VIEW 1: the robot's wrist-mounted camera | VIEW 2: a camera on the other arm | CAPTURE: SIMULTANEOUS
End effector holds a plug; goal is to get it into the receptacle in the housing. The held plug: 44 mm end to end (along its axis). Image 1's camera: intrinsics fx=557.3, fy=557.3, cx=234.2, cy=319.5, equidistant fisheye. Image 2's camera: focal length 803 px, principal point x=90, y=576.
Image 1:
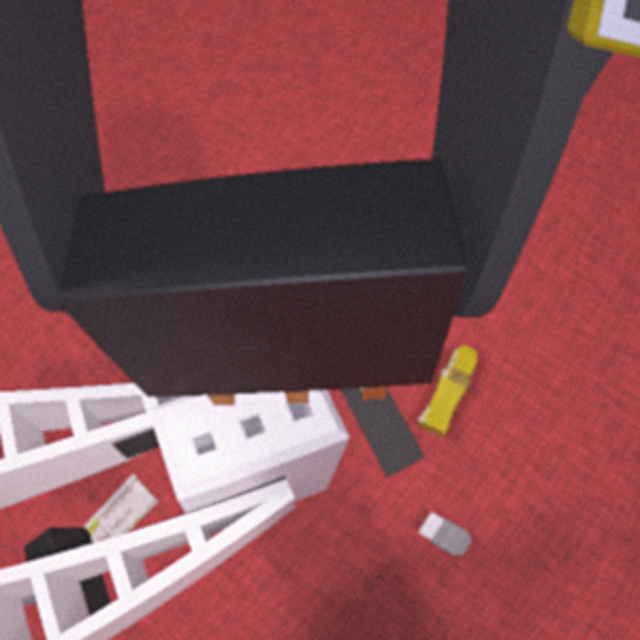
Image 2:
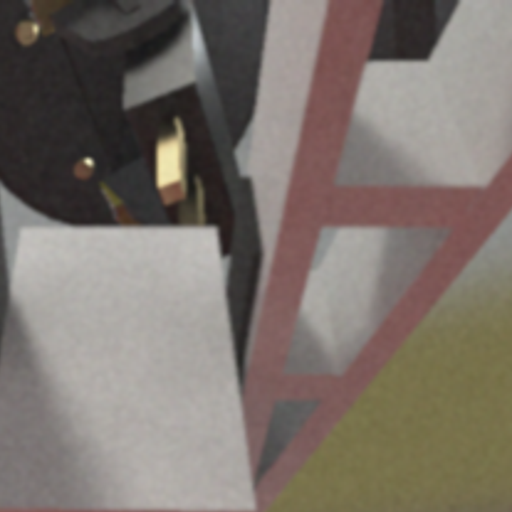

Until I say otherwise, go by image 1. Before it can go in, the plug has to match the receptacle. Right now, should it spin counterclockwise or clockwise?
counterclockwise

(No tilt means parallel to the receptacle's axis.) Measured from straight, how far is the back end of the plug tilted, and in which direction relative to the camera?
5°, toward the camera

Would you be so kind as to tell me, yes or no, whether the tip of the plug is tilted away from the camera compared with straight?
Yes

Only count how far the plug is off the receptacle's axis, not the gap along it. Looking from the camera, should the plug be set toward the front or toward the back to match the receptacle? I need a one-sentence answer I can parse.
It should be set toward the back.

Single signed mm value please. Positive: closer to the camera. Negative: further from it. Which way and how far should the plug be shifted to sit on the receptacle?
-9.4

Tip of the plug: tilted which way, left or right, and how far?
9° to the right

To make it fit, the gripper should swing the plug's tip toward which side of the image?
Left

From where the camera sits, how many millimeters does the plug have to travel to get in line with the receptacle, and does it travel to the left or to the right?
8.2 mm, to the left

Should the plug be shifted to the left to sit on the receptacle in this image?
Yes
